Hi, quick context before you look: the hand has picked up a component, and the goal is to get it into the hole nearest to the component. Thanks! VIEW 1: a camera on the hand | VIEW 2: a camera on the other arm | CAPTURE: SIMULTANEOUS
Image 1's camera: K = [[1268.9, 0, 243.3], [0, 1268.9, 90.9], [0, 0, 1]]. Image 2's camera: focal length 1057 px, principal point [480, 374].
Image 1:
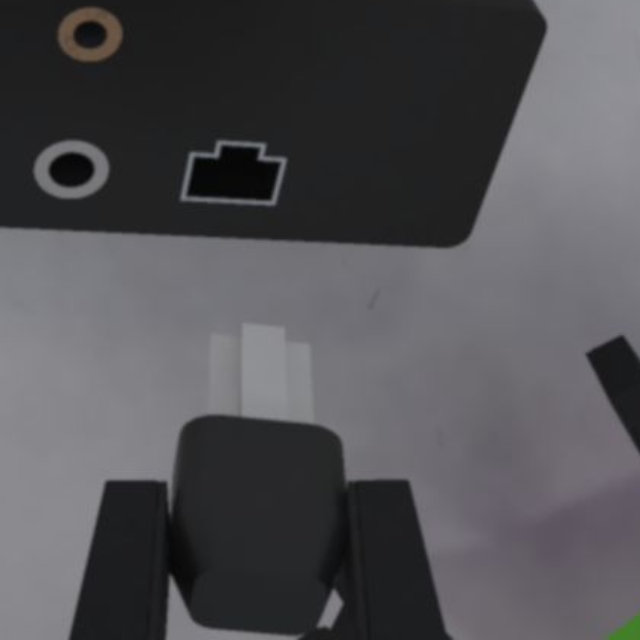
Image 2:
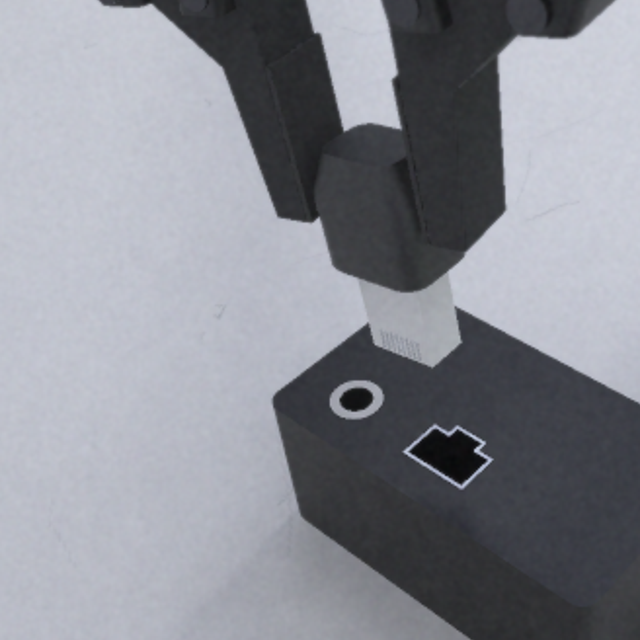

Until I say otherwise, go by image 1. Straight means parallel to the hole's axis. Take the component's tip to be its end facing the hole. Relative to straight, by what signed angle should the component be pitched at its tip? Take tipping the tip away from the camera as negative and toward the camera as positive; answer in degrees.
+3.6°
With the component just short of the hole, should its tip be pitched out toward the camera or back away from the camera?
Out toward the camera
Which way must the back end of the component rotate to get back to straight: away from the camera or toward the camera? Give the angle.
Away from the camera, 3.6°
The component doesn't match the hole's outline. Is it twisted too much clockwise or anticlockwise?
anticlockwise
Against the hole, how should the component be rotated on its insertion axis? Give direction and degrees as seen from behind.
Clockwise 2.4°
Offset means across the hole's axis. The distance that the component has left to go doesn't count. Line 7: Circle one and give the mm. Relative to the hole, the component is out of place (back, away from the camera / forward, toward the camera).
Back, away from the camera, 4 mm
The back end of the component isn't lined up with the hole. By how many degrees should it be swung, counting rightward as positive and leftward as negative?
+7.7°
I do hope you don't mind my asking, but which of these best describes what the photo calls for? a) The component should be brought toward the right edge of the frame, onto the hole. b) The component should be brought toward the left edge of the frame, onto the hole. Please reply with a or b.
a
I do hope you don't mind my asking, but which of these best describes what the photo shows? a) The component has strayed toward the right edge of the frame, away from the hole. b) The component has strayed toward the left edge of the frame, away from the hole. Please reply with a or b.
b
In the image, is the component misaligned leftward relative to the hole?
Yes
